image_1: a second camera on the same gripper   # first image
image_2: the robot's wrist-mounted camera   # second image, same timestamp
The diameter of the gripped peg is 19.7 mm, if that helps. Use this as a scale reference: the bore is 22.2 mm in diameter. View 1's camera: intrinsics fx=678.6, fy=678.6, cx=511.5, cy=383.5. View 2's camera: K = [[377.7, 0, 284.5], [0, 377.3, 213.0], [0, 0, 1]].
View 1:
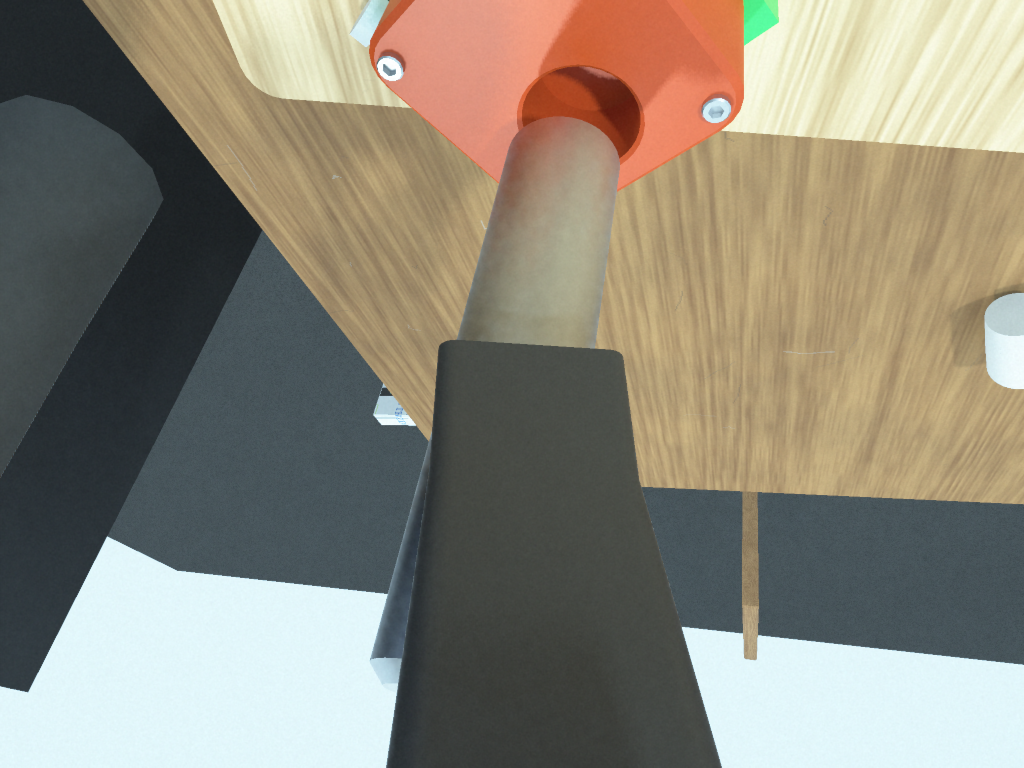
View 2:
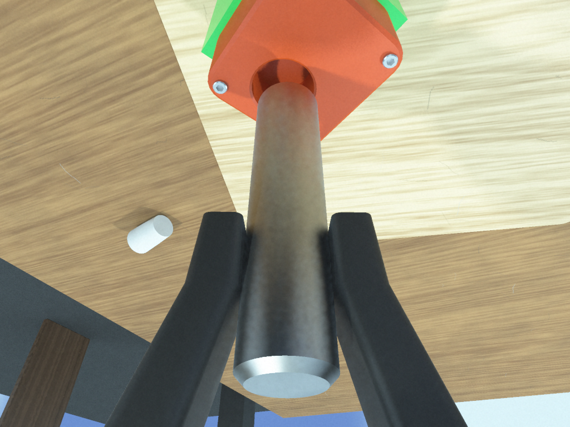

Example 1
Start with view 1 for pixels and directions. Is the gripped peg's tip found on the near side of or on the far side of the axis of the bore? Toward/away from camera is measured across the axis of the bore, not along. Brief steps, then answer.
View 1: tip at (564, 157), bore at (579, 124)
View 2: tip at (287, 105), bore at (282, 90)
Let g be the gap along the axis, d the offset away from view 1's camera, and s the offset to the right in view 1
s ≈ -1.5 mm
In view 1 it looks 5.8 mm out along the axis: 0.61 g + 0.79 d + 0.01 s = 5.8
In view 2 it looks 1.6 mm across the axis (right is positive): -1.0 d + 0.04 s = 1.6
Solving: g = 11.7 mm, d = -1.7 mm
Answer: Near side
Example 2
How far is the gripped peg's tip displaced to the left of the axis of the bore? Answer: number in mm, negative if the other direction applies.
+1.5
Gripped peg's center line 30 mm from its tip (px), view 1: (537, 289)
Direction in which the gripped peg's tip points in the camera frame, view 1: [0.18, -0.84, 0.52]
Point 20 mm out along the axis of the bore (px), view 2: (282, 124)
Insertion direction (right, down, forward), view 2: [0.01, -0.76, 0.65]
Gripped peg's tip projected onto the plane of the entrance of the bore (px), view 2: (287, 86)
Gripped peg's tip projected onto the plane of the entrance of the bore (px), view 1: (573, 115)
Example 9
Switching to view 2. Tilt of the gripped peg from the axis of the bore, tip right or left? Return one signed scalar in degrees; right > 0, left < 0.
0
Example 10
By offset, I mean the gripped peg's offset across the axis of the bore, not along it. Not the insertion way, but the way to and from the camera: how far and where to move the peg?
1.6 mm farther from the camera
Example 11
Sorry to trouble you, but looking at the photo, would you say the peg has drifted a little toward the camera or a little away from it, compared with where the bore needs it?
toward
